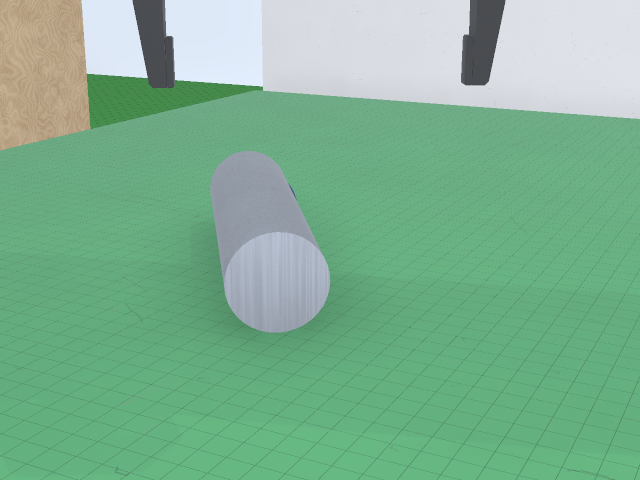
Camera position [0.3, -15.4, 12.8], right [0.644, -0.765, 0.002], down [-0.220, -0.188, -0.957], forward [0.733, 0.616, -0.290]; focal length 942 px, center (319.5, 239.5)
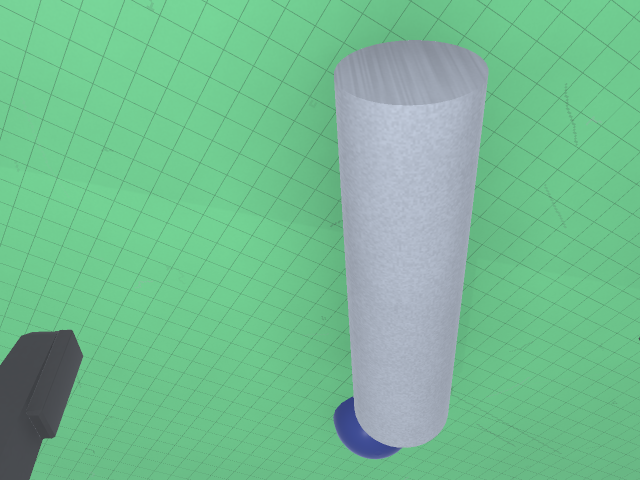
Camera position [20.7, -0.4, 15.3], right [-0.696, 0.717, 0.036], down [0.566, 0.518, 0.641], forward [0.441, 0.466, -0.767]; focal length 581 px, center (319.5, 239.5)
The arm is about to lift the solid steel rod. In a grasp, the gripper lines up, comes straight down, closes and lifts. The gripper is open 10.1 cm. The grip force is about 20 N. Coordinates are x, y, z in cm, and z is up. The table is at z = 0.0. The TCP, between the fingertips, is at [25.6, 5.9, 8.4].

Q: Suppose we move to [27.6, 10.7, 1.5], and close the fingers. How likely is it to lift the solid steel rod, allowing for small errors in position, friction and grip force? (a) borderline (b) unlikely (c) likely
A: a

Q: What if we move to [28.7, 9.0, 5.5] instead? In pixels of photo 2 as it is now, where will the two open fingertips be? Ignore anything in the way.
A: [158, 364] and [538, 352]

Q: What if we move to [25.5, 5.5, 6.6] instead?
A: [91, 259] and [600, 245]

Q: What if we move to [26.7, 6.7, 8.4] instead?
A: [90, 388] and [612, 371]
